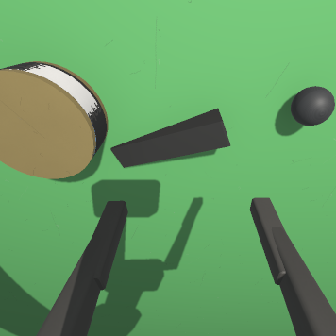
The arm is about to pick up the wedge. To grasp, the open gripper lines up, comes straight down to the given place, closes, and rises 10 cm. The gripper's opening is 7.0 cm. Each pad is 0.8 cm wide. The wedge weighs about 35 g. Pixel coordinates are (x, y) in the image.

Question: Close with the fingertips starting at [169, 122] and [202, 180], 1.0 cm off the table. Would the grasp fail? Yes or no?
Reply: No
